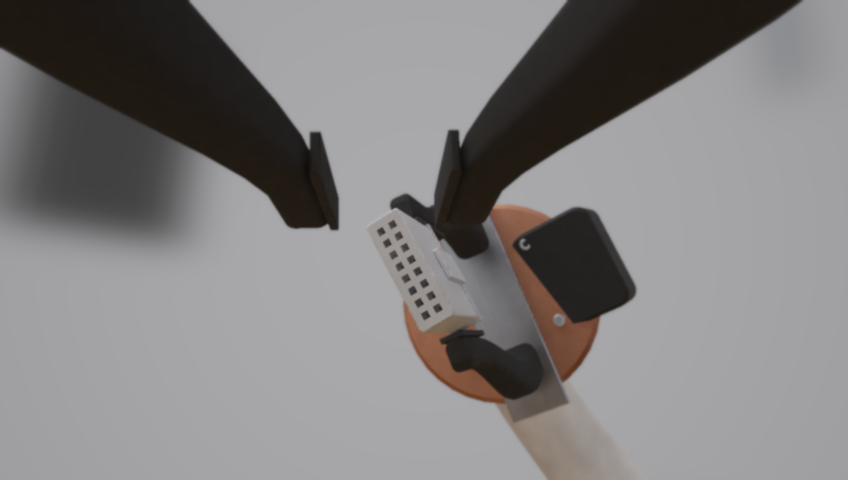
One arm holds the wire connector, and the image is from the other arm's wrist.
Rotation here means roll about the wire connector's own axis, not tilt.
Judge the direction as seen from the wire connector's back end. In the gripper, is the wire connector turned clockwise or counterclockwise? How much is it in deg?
Clockwise, 7 deg
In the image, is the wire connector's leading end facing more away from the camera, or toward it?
Toward
